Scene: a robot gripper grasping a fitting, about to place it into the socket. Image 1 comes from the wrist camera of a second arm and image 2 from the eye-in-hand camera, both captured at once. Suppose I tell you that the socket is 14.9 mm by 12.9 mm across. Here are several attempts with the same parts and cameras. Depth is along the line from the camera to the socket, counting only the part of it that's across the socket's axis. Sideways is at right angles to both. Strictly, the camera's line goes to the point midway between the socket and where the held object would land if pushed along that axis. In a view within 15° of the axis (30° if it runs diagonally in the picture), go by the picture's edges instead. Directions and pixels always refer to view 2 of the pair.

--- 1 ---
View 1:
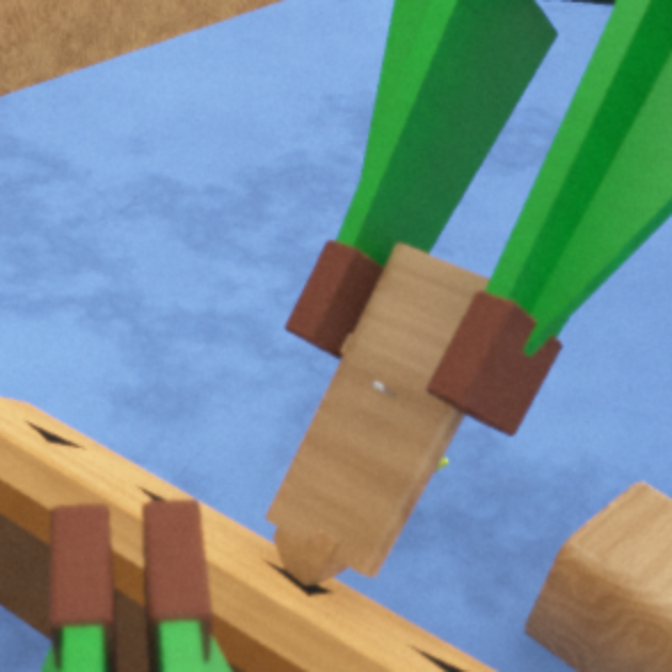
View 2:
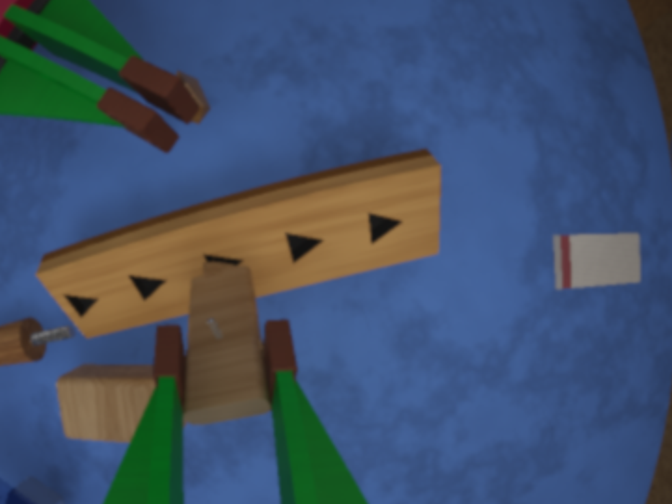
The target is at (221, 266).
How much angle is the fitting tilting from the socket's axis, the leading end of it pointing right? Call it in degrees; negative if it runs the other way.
+0.2
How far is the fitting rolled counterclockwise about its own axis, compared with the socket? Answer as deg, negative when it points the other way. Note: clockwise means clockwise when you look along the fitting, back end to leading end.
0.0
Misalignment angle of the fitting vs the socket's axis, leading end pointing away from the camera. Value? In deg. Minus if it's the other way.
-0.3
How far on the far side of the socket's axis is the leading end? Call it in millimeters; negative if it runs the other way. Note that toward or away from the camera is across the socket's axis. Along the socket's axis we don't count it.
0.0
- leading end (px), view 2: (221, 266)

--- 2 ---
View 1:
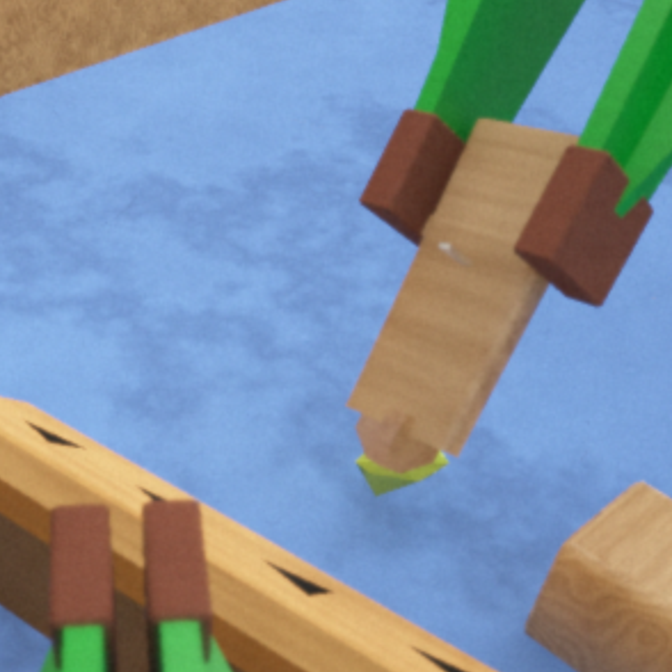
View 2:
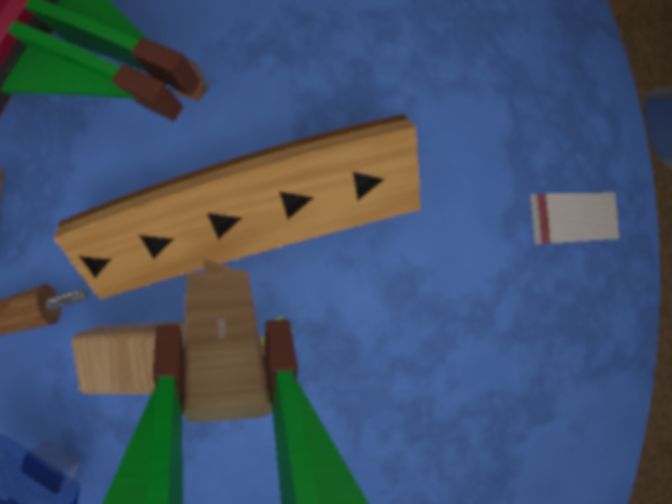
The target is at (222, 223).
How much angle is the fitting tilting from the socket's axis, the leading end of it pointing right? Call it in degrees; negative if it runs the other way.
-0.8
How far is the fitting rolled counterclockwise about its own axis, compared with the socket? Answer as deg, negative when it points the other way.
-17.1
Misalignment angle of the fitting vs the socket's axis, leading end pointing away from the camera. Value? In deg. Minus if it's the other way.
+0.3
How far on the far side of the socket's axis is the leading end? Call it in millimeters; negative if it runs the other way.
+0.9
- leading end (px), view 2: (216, 266)

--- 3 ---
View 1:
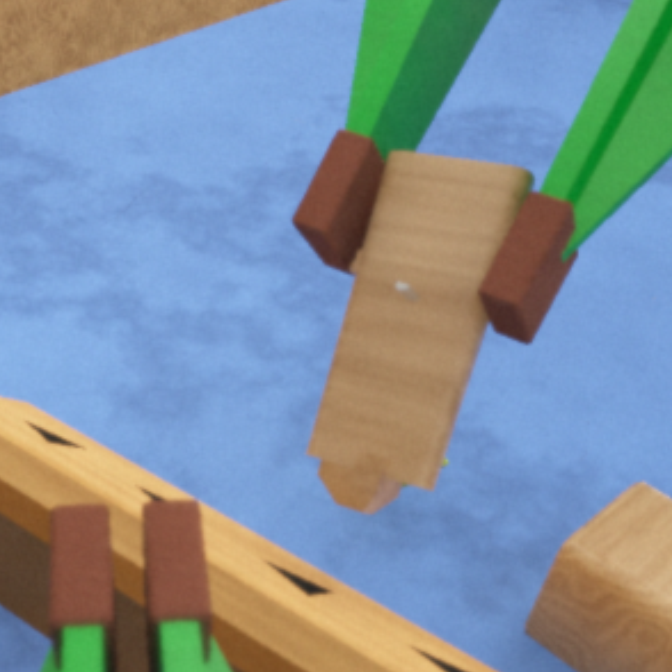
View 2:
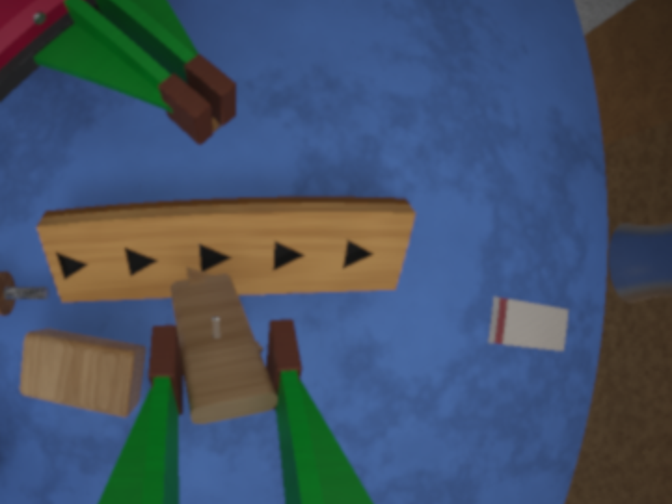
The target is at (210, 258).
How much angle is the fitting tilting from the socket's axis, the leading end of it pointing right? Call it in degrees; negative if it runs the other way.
-10.6
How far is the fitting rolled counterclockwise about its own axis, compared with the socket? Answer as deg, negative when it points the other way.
0.0
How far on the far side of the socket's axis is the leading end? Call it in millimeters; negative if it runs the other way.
-4.3
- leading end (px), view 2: (198, 274)

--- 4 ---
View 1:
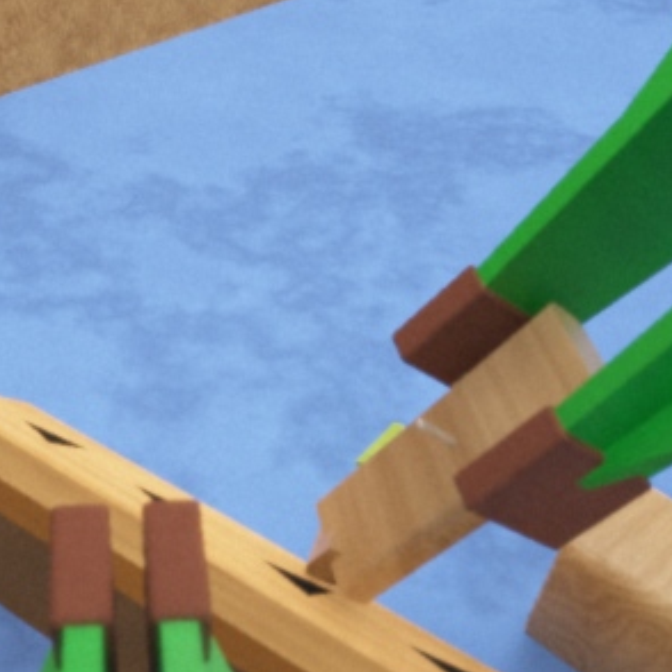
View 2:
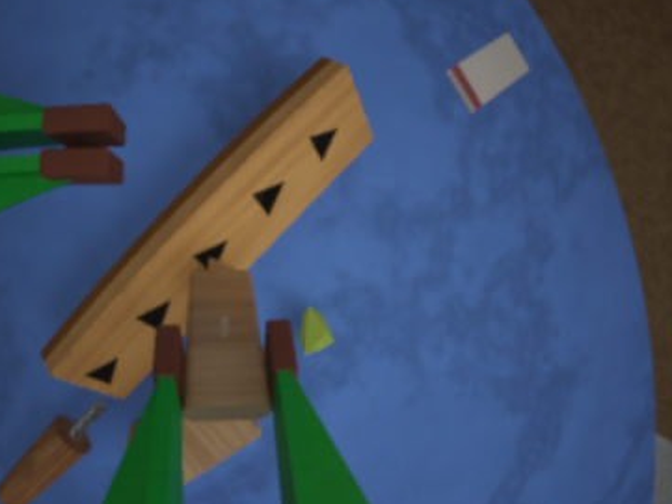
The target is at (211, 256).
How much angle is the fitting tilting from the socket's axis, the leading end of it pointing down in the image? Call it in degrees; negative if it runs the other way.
-27.1
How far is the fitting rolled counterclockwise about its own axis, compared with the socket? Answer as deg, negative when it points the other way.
-35.2
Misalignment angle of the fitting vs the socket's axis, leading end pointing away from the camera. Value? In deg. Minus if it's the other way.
+15.7
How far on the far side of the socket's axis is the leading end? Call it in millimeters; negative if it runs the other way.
+3.9
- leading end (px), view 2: (219, 265)

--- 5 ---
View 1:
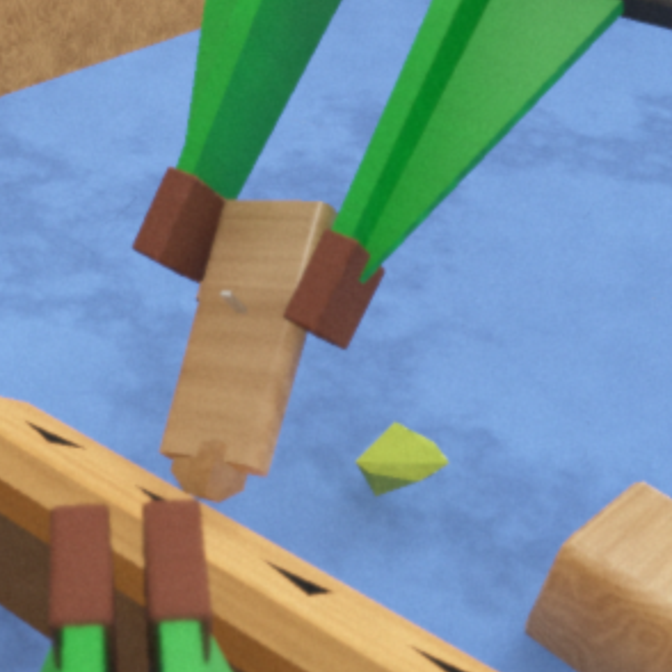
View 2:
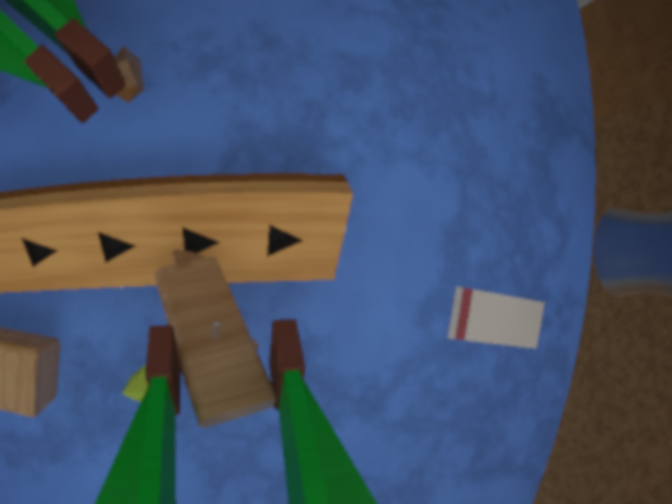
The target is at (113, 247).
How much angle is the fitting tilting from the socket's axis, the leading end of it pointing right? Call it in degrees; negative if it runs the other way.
-18.9
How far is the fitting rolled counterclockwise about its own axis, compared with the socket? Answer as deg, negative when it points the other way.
-5.2
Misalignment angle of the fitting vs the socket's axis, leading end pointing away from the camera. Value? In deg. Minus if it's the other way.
-7.9
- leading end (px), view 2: (180, 254)

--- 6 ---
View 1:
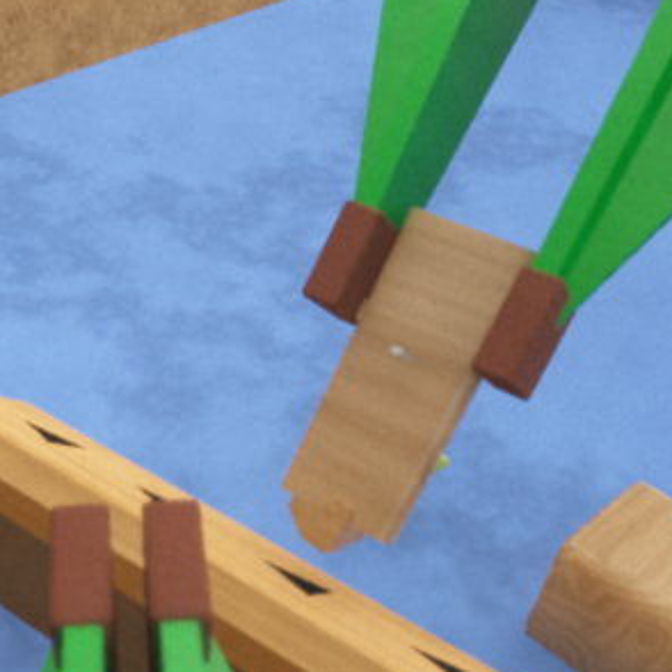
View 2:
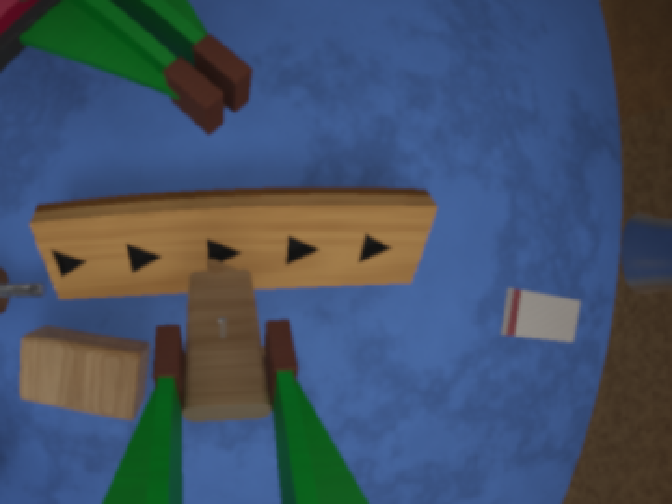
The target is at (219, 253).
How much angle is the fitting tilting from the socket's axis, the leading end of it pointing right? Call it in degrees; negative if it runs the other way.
0.0
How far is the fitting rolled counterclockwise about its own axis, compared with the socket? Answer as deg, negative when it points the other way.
0.0
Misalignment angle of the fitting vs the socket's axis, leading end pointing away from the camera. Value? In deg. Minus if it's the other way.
0.0
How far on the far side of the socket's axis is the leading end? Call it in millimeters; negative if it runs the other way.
0.0
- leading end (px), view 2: (219, 265)
